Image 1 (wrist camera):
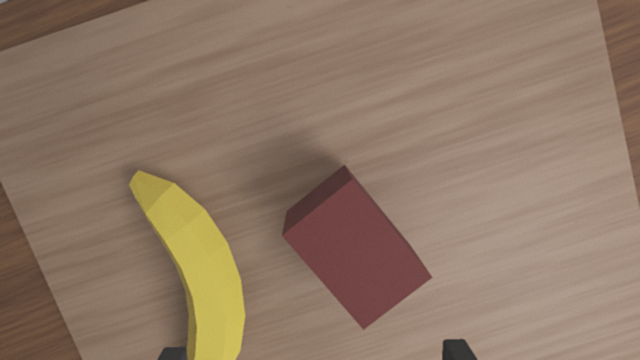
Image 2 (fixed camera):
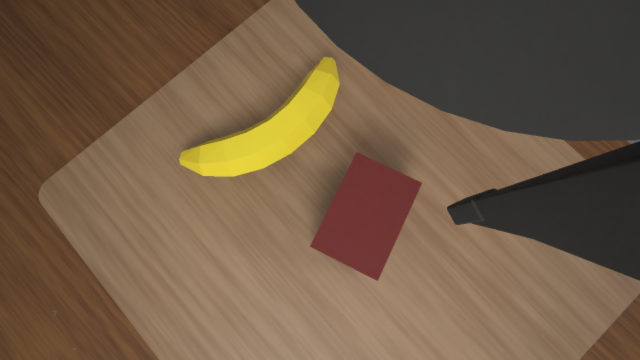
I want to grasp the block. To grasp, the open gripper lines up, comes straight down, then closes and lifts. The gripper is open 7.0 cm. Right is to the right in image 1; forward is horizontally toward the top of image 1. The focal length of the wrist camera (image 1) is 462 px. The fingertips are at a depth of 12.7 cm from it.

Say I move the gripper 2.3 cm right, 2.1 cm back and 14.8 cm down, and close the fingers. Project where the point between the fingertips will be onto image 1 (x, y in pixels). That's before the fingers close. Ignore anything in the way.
[351, 251]

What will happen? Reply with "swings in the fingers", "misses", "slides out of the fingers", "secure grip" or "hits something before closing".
hits something before closing

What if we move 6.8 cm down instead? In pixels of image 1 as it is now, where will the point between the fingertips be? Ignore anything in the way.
[313, 266]
